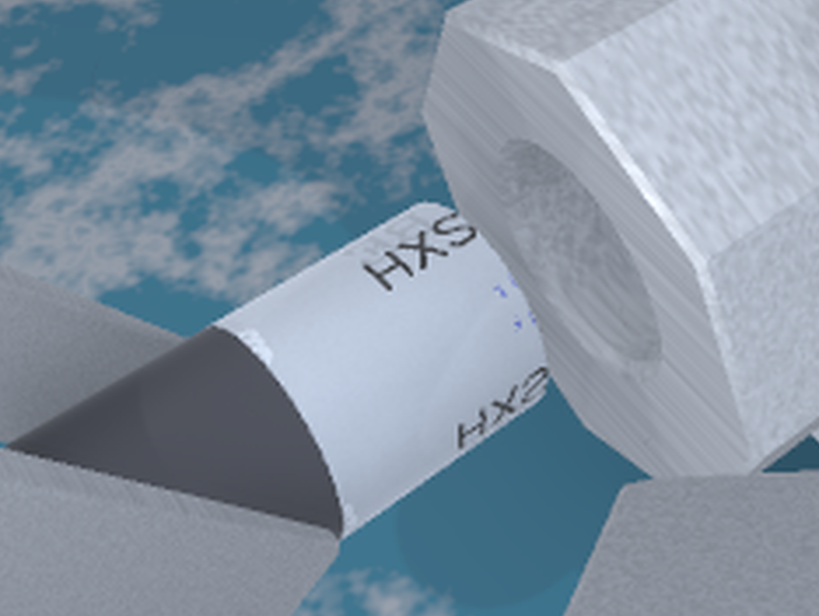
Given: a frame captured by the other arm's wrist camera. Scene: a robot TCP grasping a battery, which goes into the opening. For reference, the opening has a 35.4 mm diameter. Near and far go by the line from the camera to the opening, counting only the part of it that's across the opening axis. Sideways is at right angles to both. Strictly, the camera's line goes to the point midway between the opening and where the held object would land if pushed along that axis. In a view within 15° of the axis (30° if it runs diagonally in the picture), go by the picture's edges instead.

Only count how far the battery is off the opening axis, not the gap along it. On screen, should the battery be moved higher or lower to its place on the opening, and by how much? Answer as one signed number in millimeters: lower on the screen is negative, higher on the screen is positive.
-2.6 mm
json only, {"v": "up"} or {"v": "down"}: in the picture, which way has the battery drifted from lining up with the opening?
{"v": "up"}
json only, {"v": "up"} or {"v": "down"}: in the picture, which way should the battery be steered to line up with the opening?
{"v": "down"}
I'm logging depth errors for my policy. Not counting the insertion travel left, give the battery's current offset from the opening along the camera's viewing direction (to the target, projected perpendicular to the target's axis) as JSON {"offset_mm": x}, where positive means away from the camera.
{"offset_mm": 10.6}
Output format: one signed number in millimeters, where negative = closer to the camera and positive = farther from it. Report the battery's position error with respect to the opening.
10.6
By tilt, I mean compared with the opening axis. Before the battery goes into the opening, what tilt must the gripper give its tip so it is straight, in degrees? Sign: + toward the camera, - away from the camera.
+6°
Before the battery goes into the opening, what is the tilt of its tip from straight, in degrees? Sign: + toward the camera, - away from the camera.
-6°
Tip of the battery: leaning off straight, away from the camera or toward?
Away
